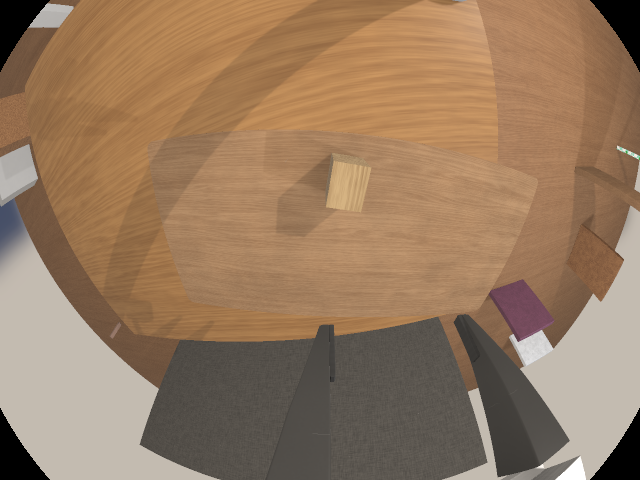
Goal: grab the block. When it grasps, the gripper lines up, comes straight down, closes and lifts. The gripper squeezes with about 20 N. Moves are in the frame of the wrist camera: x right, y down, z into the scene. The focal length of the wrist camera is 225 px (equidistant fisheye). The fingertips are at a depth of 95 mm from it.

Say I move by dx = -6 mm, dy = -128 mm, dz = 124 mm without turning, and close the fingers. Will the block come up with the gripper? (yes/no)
no

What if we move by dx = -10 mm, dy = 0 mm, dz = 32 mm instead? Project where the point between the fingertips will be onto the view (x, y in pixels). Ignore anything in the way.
[365, 306]

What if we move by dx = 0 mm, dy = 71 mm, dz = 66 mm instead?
[364, 373]
